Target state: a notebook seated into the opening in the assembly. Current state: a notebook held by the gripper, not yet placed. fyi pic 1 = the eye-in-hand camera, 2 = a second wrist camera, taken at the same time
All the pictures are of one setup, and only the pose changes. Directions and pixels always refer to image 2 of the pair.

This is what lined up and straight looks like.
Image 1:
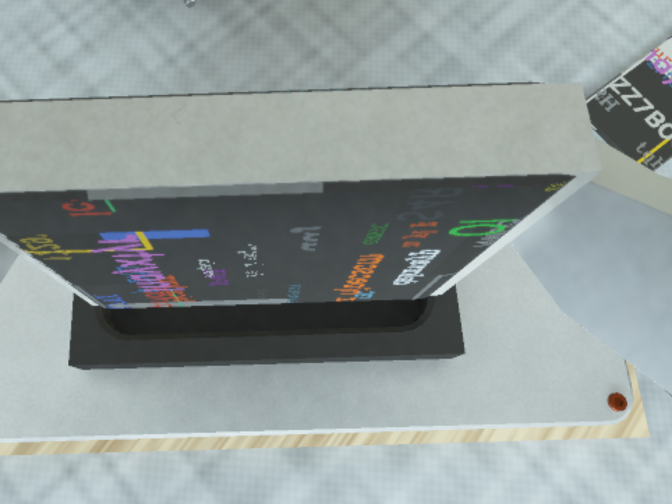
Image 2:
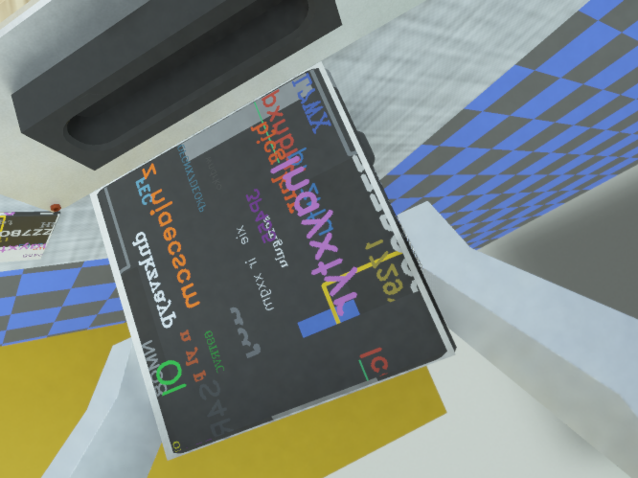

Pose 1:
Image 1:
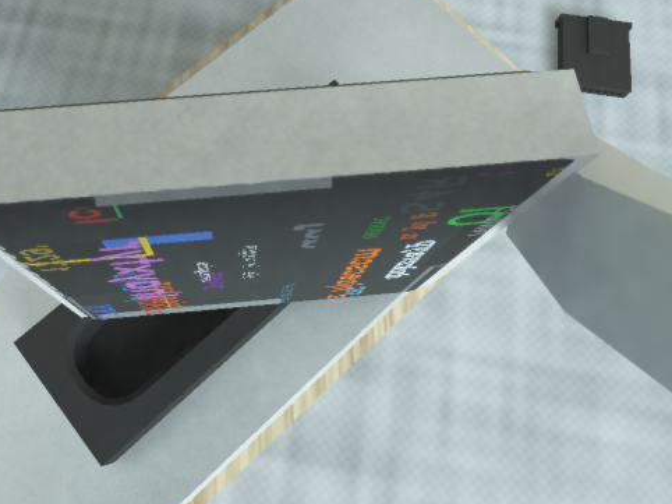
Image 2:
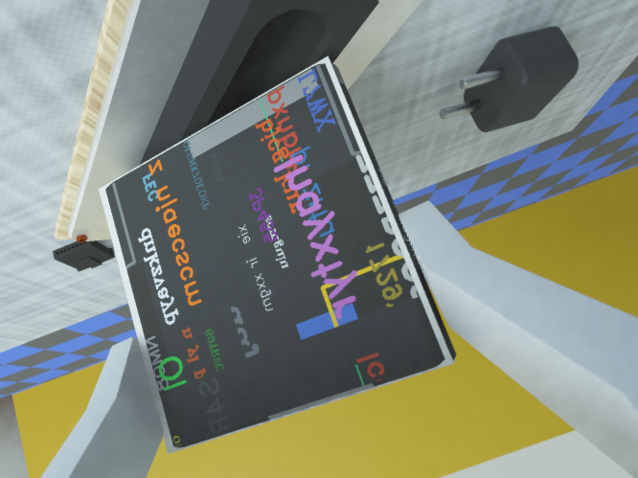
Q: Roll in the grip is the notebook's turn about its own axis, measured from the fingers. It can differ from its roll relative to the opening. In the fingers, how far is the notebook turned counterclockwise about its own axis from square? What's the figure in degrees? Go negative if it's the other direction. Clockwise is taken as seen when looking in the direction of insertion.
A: 4
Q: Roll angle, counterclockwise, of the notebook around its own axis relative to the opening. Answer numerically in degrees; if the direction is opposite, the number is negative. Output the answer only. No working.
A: -36
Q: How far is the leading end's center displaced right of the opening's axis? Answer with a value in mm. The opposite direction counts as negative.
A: -6.6
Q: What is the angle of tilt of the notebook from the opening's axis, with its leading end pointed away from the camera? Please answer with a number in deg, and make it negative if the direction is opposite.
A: -1
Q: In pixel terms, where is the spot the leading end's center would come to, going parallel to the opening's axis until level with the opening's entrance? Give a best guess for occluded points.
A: [212, 131]

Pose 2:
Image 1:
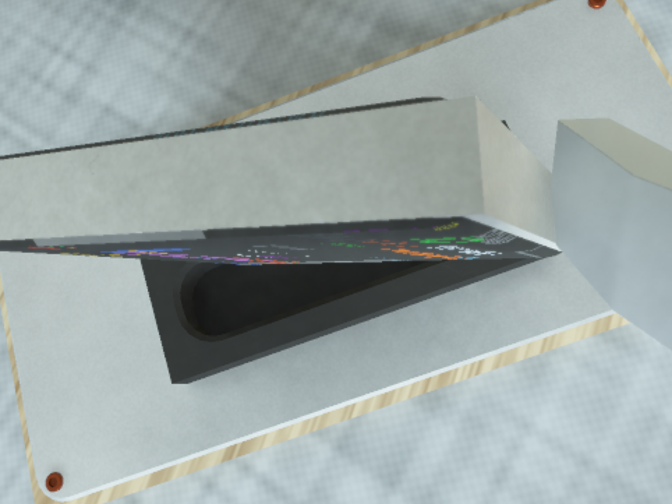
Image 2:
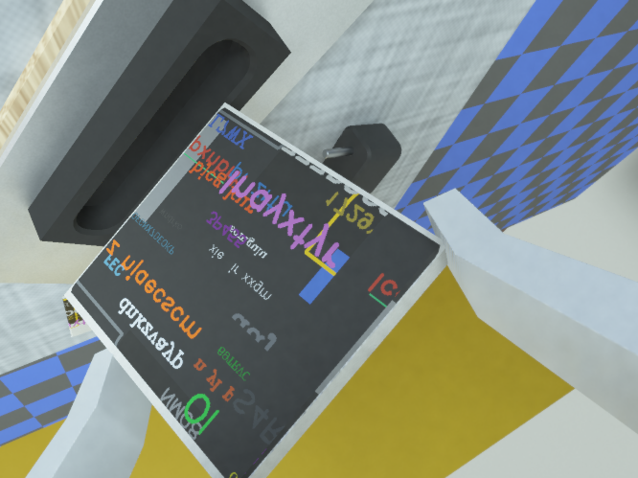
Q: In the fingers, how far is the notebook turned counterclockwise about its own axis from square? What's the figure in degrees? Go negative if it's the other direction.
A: -2
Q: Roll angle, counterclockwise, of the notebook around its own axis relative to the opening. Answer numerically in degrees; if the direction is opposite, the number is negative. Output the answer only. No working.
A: -20
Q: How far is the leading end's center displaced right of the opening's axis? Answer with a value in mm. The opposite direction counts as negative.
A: -9.0
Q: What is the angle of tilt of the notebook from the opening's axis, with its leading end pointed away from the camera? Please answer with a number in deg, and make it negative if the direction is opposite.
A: 12
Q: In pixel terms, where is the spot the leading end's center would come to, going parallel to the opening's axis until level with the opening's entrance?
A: [137, 170]
